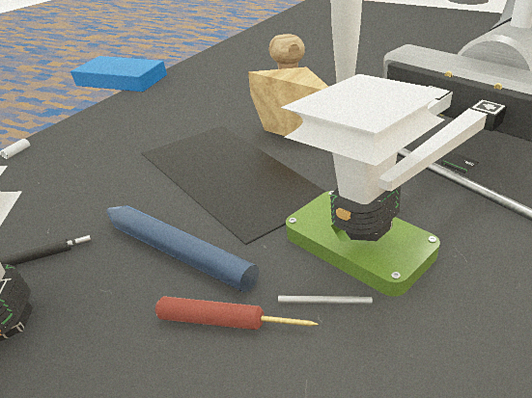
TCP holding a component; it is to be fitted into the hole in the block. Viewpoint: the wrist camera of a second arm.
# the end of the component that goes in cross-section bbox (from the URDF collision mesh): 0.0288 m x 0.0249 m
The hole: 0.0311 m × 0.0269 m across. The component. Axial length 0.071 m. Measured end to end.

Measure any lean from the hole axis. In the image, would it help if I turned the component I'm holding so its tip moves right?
No

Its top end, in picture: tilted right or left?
left

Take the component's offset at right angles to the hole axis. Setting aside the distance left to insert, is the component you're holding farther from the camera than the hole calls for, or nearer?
Nearer

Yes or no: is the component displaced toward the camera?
Yes

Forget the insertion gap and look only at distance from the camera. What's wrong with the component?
Too close to the camera.

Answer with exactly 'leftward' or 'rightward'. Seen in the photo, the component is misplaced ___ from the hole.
rightward

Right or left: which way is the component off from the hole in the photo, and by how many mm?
Right, 5 mm

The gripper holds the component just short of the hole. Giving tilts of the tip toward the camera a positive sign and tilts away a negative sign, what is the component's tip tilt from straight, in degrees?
+3°

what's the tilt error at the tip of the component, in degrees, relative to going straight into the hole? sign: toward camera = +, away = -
+3°

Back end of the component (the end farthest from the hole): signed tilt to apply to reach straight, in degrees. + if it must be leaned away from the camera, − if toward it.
-3°
